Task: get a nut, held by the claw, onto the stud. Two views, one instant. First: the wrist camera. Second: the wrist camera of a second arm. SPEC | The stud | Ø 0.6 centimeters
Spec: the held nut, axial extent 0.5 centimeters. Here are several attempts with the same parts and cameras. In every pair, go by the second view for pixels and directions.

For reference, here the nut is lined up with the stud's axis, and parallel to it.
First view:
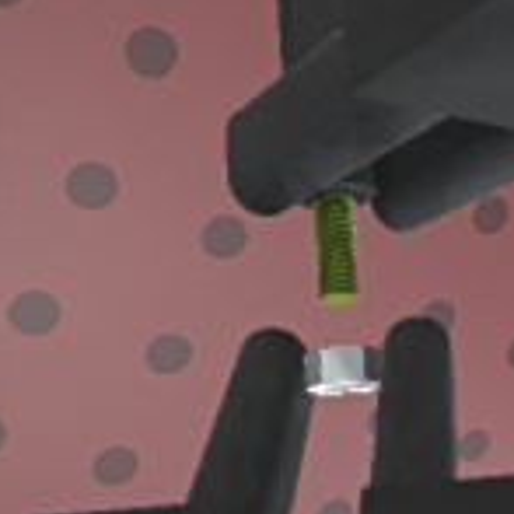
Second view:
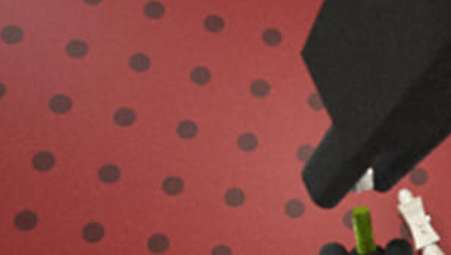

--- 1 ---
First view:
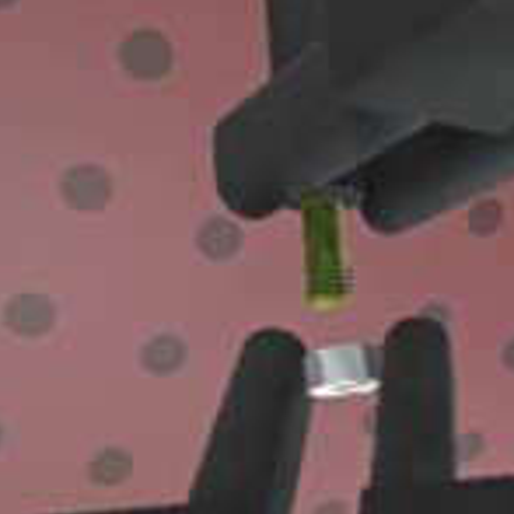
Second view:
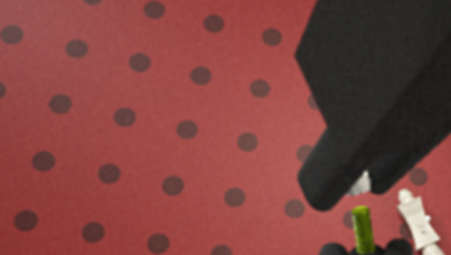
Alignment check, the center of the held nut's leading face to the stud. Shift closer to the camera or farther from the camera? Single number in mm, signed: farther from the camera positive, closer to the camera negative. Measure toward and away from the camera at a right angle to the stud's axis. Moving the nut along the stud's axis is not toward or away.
1.6
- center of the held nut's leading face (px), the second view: (354, 189)
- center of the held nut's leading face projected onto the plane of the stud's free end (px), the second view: (357, 211)

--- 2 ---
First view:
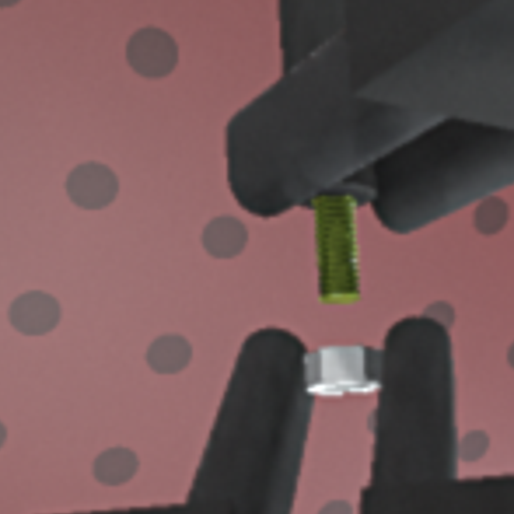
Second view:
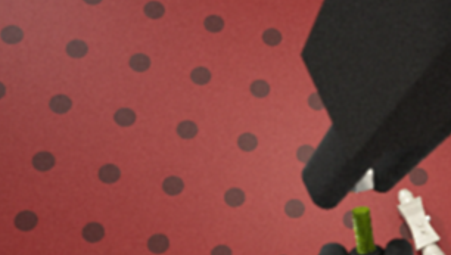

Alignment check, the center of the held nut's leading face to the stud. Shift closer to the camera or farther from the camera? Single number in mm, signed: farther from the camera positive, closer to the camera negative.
0.0
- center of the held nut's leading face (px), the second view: (357, 187)
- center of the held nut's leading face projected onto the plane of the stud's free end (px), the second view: (360, 209)

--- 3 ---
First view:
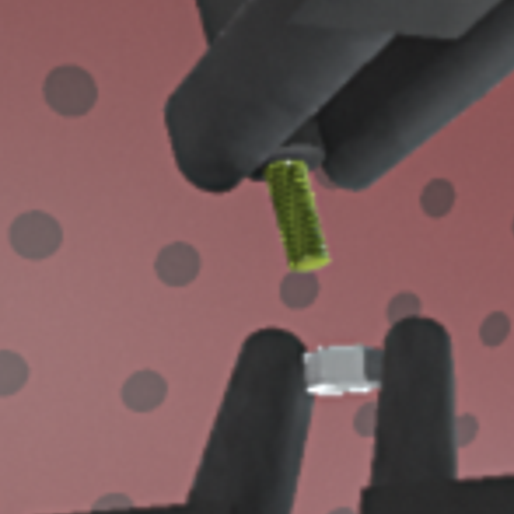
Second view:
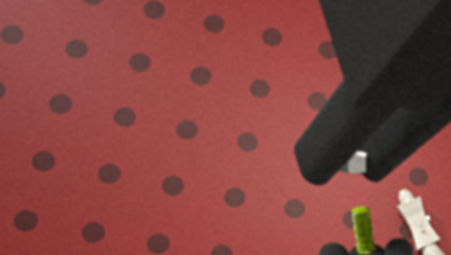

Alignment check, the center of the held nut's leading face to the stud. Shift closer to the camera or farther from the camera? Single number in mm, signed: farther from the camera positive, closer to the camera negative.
-0.5
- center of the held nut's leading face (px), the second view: (349, 170)
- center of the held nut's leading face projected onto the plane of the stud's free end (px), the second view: (354, 209)

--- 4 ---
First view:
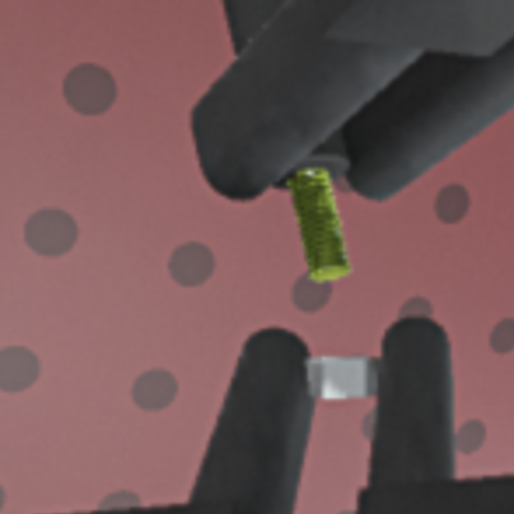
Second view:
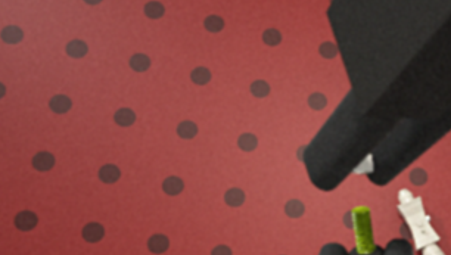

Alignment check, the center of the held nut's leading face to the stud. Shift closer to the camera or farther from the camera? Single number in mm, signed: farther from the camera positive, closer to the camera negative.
-1.2
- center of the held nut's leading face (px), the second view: (356, 172)
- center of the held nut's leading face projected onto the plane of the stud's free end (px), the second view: (361, 208)
